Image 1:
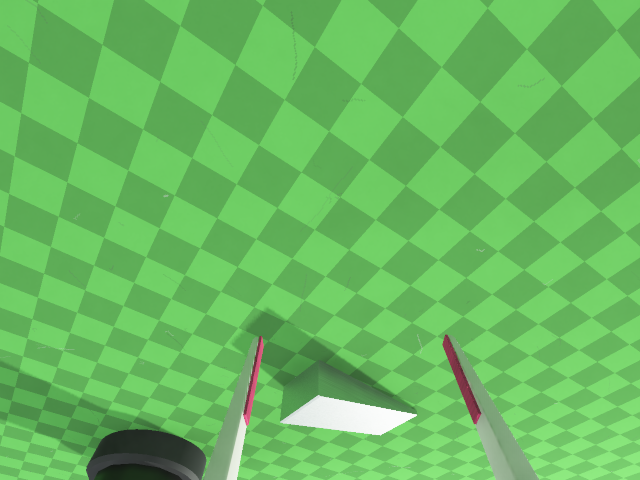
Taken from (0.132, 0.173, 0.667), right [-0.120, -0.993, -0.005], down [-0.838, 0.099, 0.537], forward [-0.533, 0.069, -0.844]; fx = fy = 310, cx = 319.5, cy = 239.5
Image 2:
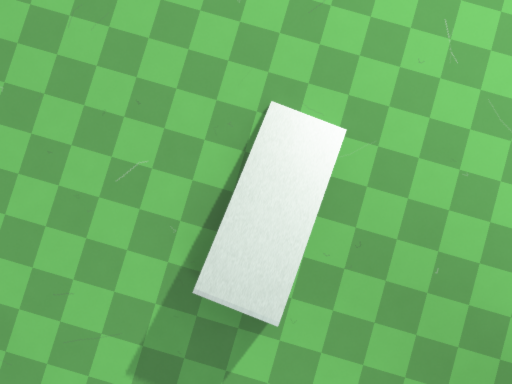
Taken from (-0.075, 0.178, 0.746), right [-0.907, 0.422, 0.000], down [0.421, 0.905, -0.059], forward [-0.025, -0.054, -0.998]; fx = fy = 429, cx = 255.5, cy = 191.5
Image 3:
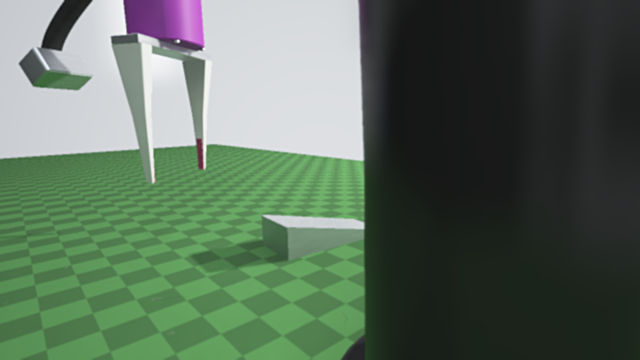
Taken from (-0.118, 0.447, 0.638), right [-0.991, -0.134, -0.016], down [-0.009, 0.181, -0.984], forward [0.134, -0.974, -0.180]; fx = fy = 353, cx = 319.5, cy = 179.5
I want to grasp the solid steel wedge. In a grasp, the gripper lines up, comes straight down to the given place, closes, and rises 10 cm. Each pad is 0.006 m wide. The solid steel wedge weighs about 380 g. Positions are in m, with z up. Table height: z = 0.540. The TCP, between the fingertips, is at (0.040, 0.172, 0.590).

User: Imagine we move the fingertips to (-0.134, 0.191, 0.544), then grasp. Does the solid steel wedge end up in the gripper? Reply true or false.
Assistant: false

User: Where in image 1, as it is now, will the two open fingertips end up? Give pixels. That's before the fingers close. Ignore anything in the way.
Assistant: (296, 439) and (379, 439)
